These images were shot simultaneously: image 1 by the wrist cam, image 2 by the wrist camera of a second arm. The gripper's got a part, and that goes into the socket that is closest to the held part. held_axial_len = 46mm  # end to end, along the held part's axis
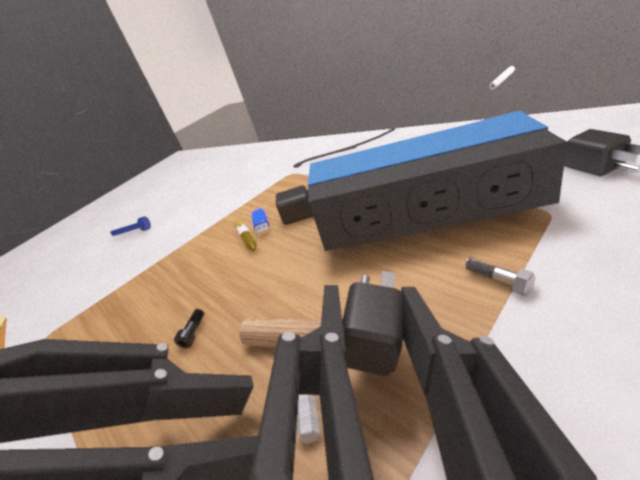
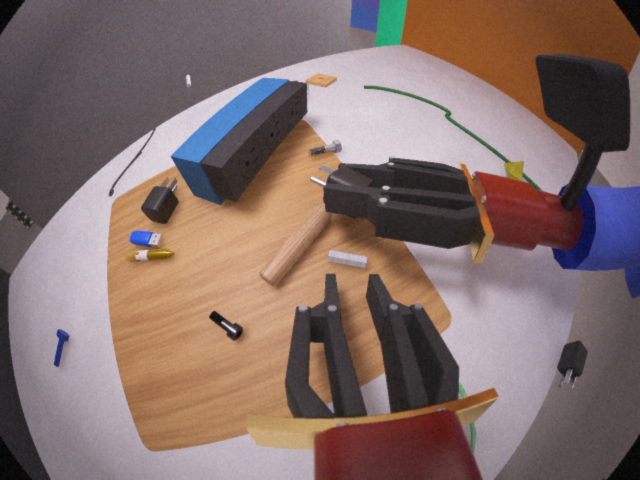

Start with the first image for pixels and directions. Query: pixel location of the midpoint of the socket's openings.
[365, 217]
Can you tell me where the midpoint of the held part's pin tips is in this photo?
[376, 279]
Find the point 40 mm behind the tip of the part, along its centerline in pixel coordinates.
[369, 345]
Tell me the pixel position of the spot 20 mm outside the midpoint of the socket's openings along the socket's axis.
[368, 233]
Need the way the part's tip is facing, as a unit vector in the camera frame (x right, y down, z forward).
[0.21, -0.58, 0.78]
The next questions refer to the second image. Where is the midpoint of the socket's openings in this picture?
[250, 159]
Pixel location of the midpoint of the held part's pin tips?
[315, 175]
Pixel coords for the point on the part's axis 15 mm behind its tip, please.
[331, 183]
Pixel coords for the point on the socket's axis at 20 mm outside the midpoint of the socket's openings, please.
[270, 163]
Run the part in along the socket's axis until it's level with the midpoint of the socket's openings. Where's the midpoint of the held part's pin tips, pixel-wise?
[251, 159]
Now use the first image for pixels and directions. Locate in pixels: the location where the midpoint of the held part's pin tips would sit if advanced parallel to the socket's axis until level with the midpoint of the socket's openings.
[365, 217]
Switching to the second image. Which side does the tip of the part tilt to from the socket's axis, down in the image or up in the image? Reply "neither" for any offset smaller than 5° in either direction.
up
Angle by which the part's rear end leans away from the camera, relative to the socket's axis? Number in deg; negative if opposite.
-8
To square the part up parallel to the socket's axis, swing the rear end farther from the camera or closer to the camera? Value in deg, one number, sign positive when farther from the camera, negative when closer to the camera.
8
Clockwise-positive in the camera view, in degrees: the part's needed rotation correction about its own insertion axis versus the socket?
-17°
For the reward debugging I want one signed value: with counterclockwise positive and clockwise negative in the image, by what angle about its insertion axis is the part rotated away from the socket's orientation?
-17°
